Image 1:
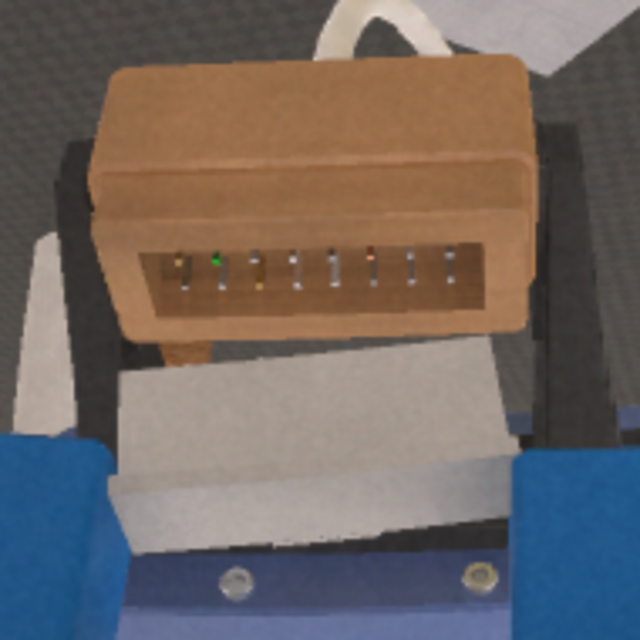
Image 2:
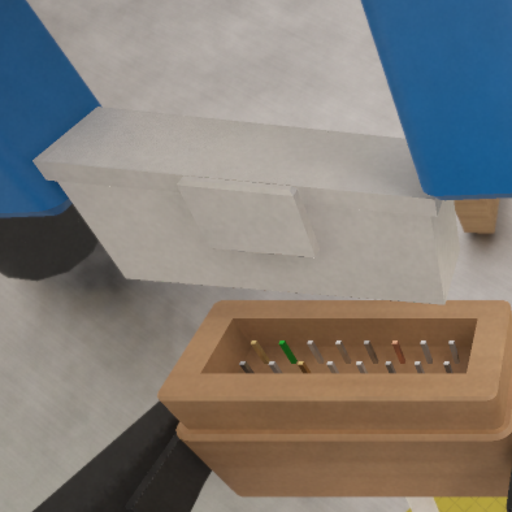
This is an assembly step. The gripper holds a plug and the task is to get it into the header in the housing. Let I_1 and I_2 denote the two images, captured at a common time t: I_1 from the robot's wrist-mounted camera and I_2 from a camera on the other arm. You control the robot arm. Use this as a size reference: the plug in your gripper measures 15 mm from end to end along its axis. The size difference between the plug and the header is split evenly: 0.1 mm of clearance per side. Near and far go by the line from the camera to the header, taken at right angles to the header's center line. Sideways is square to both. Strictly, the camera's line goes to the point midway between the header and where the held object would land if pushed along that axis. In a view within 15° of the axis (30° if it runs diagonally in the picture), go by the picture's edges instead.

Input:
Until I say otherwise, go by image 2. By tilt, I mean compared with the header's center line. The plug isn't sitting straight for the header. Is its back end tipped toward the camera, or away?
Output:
Toward

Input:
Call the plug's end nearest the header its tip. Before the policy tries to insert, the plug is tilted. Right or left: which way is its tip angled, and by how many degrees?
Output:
Left, 5 degrees
